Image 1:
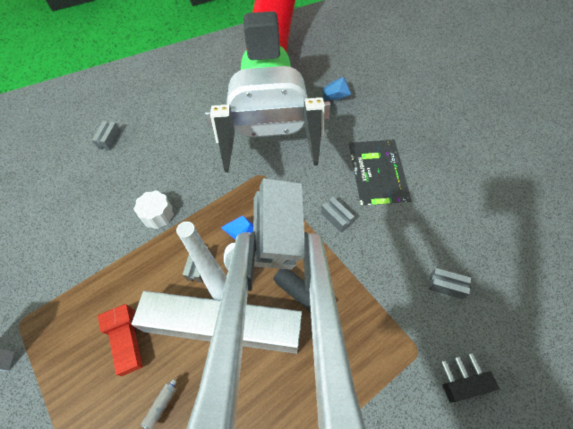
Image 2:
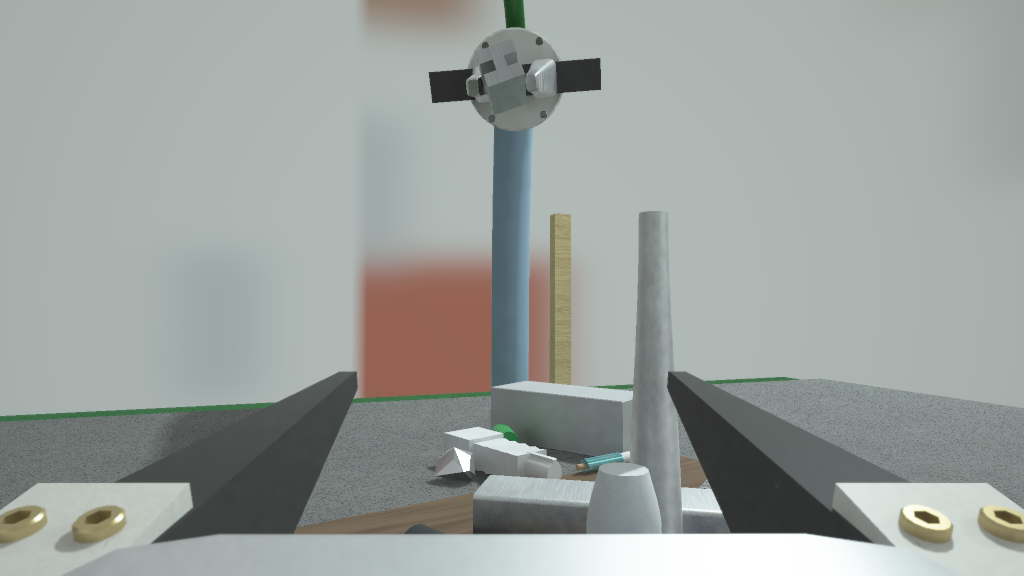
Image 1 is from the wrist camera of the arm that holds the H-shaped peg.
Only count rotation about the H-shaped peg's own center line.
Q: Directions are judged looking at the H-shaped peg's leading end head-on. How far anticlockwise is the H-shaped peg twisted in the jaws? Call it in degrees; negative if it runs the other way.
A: 16
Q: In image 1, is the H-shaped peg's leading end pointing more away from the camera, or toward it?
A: Away
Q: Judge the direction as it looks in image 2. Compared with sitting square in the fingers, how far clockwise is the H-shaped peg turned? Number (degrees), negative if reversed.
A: -16
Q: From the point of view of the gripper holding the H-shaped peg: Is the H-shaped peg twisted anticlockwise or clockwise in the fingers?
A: Clockwise
